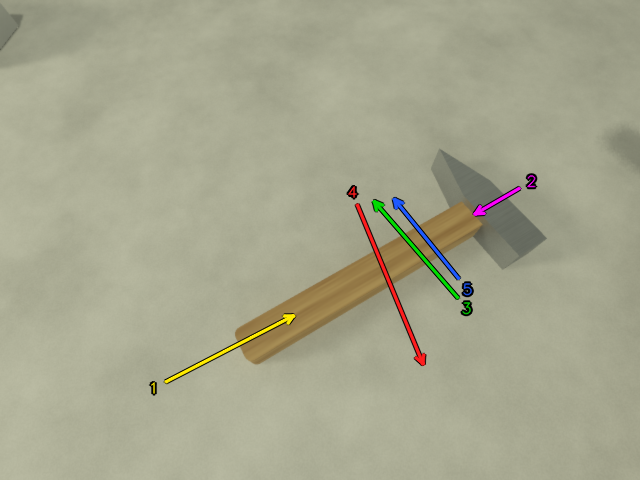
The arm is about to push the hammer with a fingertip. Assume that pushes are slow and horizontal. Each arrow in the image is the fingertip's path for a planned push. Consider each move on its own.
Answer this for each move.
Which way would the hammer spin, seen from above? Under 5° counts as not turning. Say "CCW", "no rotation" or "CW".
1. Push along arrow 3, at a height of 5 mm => CW
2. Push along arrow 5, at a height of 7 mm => CW
